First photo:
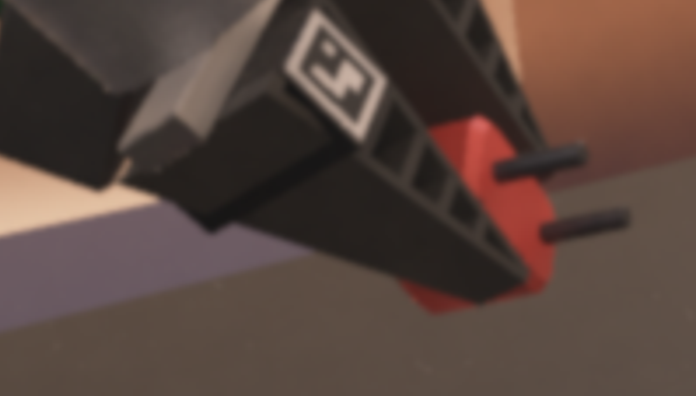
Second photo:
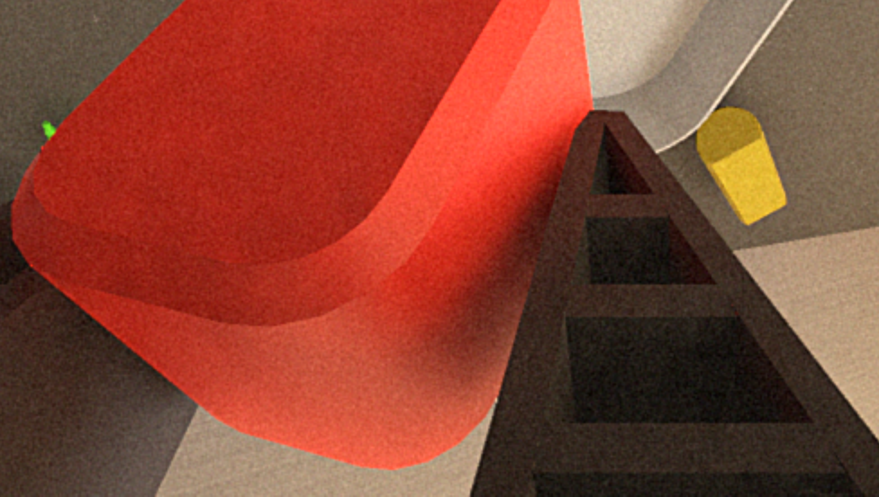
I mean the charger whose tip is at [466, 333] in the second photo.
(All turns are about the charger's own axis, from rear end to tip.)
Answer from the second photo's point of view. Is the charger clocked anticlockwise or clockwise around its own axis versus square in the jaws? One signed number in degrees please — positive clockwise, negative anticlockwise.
14
